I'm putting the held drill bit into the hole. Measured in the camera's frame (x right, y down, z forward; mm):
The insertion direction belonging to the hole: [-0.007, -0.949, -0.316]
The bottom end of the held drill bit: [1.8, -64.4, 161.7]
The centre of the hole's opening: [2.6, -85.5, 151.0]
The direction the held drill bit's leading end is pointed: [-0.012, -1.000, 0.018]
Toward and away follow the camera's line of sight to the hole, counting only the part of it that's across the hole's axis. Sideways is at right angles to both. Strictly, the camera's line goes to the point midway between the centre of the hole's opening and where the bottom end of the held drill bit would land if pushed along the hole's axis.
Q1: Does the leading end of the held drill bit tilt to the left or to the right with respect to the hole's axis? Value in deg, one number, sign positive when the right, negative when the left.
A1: -0.6
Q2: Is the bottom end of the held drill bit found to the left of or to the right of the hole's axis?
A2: Left
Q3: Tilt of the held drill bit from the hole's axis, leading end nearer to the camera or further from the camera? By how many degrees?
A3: Further, 19.4°
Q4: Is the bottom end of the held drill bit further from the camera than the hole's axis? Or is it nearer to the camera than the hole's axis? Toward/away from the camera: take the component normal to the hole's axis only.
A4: Further
